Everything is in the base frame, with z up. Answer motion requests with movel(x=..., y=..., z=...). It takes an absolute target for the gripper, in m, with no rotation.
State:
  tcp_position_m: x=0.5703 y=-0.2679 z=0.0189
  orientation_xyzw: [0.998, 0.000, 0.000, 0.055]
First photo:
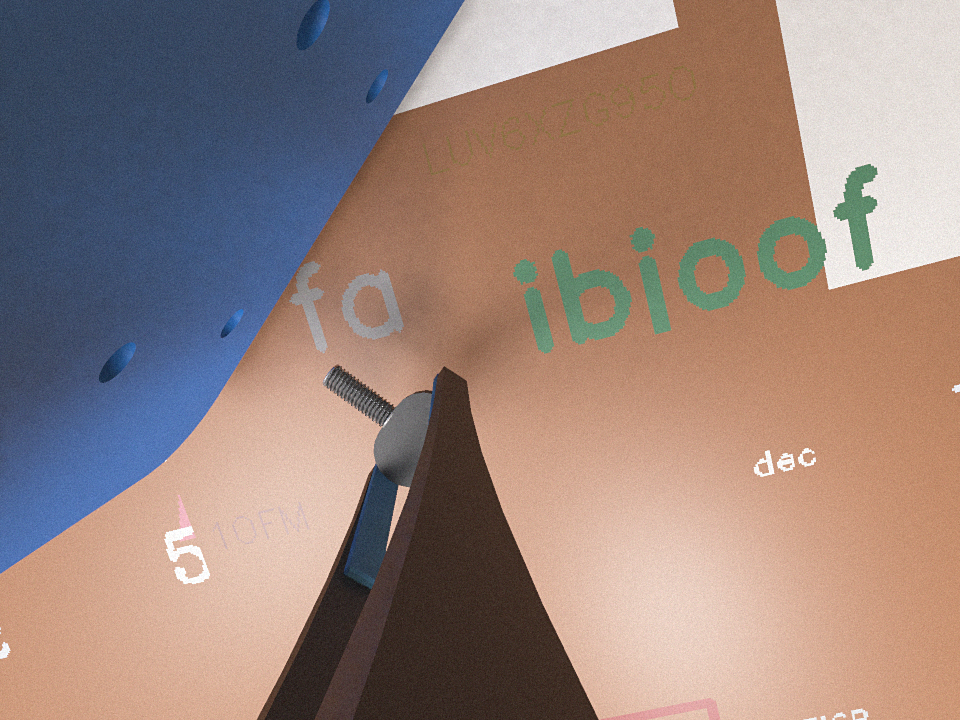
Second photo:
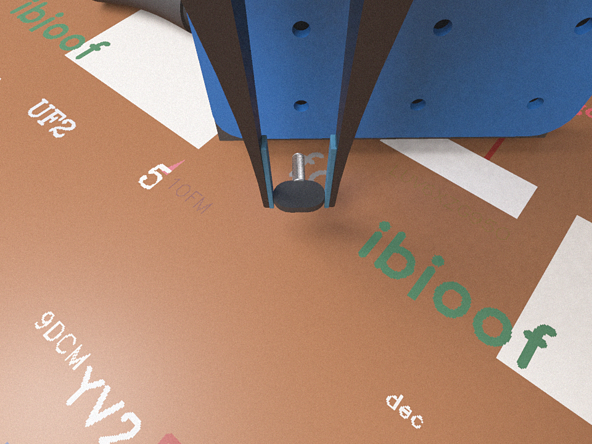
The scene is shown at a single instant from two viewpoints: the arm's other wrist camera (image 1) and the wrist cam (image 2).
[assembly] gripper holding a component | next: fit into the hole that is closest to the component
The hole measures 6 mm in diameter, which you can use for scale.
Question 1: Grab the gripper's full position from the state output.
x=0.5703 y=-0.2679 z=0.0189
